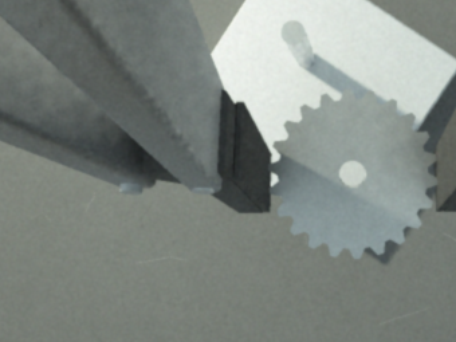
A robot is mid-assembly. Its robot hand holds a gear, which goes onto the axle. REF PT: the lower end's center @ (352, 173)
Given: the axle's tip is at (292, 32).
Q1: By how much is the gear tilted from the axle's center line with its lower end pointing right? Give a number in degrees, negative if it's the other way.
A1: 0
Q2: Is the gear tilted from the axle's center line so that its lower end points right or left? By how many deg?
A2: 0°
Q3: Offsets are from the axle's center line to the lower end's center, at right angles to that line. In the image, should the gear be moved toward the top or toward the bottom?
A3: Top
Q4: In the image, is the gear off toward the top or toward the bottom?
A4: Bottom
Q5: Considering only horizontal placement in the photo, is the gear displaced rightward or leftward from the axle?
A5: It's displaced rightward.
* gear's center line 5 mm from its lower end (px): (352, 173)
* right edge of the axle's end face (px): (305, 32)
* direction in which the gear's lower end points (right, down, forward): [0.04, -0.05, 1.00]
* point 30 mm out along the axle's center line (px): (279, 6)
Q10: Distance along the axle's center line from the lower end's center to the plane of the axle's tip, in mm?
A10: Hard to tell from nearly end-on: about 0 to 4 mm. A side view would settle it.
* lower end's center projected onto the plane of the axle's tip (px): (352, 172)
